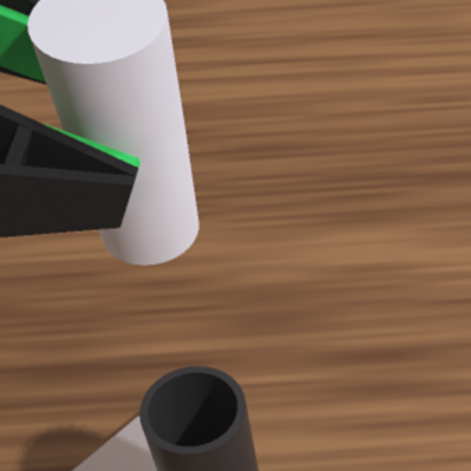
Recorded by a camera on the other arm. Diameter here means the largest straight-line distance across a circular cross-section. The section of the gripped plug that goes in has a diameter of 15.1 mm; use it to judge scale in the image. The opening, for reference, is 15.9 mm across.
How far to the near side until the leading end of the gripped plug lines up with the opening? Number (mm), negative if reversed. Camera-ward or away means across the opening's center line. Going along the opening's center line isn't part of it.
1.6
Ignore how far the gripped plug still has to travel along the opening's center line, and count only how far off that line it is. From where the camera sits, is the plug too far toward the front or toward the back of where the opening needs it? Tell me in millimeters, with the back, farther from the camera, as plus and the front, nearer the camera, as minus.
+1.6 mm
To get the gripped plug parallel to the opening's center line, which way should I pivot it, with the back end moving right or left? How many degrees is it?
0°
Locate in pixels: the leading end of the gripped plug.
(150, 228)
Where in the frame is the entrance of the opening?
(192, 408)
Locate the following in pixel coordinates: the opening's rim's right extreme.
(236, 397)
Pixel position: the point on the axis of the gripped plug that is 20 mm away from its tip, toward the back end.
(122, 115)
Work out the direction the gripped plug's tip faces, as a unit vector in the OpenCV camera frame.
[0.01, 0.52, 0.85]
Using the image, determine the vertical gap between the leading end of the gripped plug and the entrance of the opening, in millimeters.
42.7
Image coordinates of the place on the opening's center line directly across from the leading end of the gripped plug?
(147, 237)
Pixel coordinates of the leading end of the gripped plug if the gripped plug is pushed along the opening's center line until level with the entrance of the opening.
(194, 400)
